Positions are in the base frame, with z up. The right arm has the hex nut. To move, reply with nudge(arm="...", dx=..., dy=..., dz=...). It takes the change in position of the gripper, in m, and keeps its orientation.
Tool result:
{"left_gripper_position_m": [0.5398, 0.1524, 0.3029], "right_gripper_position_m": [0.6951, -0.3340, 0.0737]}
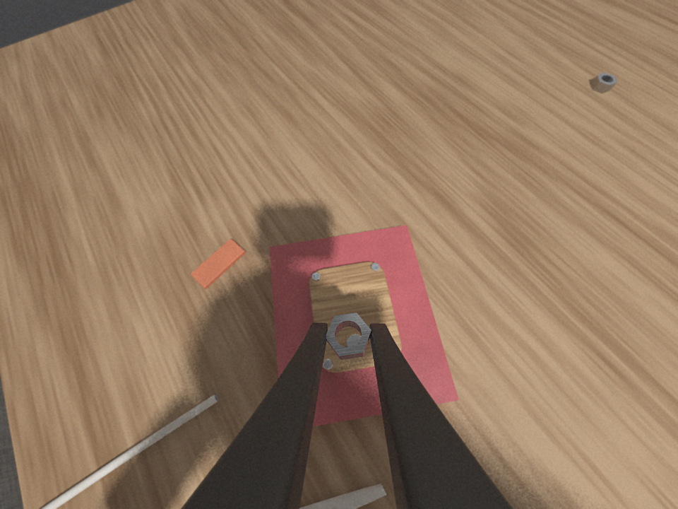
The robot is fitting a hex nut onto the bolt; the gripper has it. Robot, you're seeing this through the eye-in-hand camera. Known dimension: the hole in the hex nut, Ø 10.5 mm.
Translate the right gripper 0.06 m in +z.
nudge(arm="right", dx=0.0000, dy=0.0000, dz=0.0600)
